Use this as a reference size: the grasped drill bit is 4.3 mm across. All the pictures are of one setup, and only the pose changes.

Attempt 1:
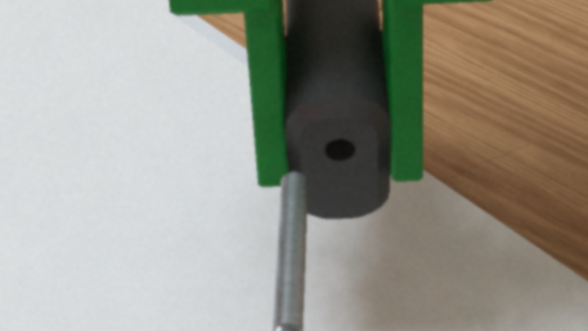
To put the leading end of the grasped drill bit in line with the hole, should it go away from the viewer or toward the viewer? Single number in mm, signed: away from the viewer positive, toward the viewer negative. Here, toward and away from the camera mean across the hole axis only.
+0.3
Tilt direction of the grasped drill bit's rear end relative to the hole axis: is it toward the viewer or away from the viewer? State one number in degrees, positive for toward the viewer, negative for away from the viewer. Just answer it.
0
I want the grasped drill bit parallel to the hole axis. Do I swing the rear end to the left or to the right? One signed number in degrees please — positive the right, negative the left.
+2
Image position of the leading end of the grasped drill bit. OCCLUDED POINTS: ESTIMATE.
[294, 180]
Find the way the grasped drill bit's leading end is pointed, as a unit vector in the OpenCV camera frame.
[0.03, -0.70, 0.71]

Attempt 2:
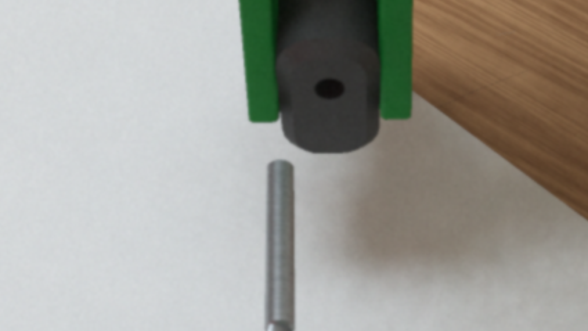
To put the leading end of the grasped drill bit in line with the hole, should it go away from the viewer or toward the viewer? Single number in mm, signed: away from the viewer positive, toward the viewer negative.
-0.8
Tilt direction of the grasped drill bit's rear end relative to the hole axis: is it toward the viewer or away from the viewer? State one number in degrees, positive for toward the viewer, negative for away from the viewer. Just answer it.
+2
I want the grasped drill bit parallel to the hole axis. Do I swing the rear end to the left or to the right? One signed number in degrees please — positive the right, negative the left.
-1
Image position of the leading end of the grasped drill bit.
[280, 166]
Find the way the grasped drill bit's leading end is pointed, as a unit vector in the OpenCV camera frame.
[-0.01, -0.75, 0.66]

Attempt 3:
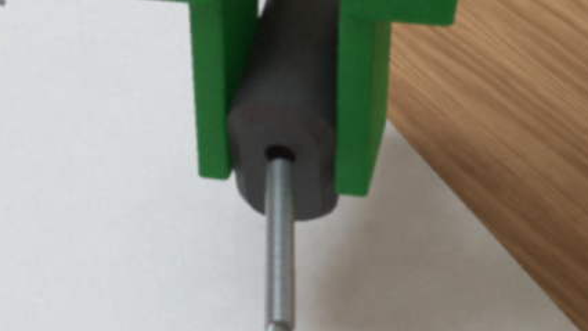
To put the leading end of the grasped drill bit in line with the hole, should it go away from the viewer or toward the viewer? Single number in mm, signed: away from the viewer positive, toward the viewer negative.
-1.7
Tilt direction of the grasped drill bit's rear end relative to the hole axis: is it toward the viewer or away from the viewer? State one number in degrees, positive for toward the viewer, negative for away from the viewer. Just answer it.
+3
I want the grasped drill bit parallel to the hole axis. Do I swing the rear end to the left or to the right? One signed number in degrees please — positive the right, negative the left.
-11
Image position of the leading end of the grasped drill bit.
[280, 166]
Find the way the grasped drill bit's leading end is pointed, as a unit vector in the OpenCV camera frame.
[-0.01, -0.75, 0.66]

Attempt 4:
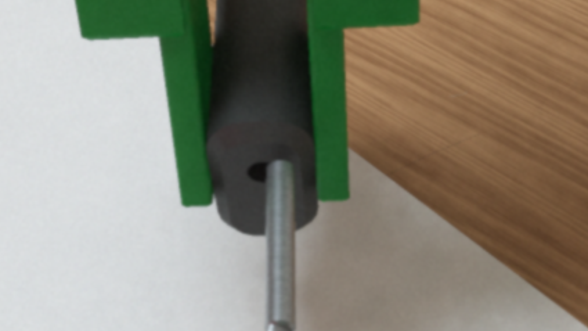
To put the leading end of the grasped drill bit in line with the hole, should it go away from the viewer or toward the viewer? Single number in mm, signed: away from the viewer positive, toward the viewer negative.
+2.9
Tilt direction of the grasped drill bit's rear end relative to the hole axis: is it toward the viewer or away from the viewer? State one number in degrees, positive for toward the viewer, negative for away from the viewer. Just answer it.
0
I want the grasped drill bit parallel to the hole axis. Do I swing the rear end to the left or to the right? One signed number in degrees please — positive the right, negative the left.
0
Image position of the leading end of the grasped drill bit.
[280, 167]
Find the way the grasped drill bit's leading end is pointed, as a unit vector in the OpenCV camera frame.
[-0.01, -0.75, 0.66]

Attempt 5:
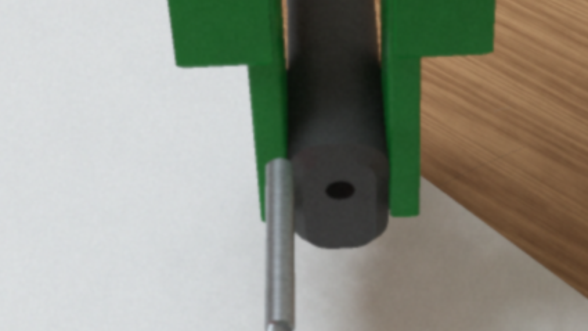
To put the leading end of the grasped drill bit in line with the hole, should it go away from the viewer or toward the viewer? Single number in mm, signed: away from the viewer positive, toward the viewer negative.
+13.8
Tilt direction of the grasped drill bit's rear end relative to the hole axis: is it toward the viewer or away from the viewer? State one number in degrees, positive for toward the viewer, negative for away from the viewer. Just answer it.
0
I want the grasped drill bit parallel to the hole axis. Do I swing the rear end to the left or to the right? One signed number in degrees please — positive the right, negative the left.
0
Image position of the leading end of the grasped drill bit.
[280, 165]
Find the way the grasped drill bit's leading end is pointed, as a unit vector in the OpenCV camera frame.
[-0.01, -0.76, 0.66]

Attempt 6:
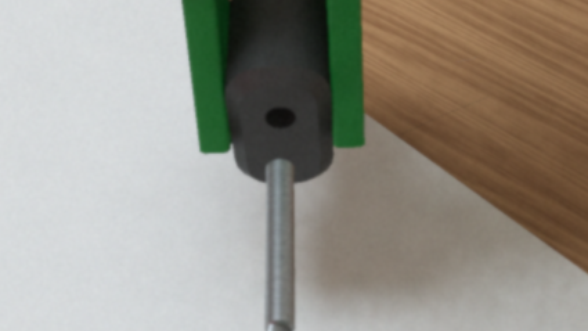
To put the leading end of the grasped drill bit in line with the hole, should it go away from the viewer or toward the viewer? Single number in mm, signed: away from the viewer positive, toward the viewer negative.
0.0
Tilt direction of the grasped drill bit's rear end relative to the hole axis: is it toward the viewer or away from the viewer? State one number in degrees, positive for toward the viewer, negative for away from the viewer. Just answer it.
0
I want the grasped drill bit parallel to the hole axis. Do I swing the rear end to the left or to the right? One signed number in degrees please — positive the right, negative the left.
0
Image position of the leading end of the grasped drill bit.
[280, 166]
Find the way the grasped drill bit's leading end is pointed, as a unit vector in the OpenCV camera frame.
[-0.01, -0.75, 0.66]

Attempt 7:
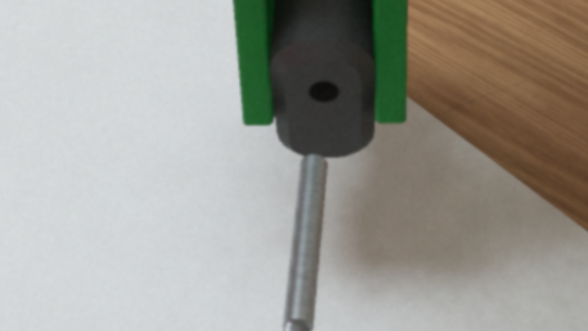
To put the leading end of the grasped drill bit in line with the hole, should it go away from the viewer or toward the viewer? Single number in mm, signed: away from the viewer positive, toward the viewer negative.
+0.3
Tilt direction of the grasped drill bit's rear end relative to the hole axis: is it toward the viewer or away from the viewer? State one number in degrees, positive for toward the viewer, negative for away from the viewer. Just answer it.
-1
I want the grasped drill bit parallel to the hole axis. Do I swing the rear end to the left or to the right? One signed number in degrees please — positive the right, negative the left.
+3
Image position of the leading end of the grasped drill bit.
[314, 161]
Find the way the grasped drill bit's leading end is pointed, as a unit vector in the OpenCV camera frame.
[0.09, -0.77, 0.63]

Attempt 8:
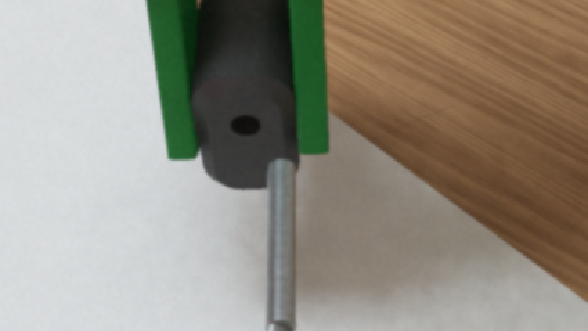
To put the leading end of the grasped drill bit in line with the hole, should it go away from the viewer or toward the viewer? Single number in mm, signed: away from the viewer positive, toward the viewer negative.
+3.9
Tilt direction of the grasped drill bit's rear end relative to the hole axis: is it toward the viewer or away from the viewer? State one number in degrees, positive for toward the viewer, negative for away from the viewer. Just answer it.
0
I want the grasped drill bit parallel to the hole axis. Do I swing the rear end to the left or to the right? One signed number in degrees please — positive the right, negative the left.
0
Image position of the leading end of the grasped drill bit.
[282, 166]
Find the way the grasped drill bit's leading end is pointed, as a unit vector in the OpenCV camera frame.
[0.00, -0.75, 0.66]
